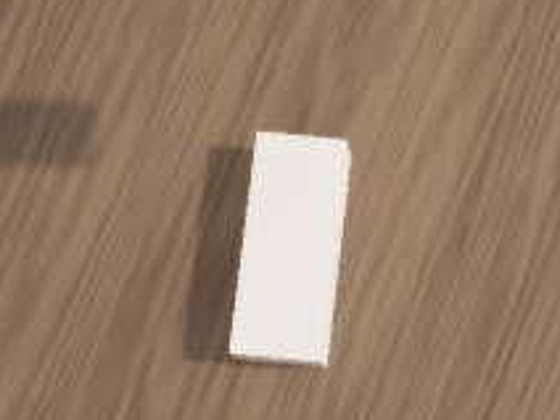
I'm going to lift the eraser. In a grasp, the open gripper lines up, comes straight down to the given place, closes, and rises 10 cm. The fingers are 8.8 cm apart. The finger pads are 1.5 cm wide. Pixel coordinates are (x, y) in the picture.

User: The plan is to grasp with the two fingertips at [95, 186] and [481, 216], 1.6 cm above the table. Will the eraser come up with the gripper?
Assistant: No.
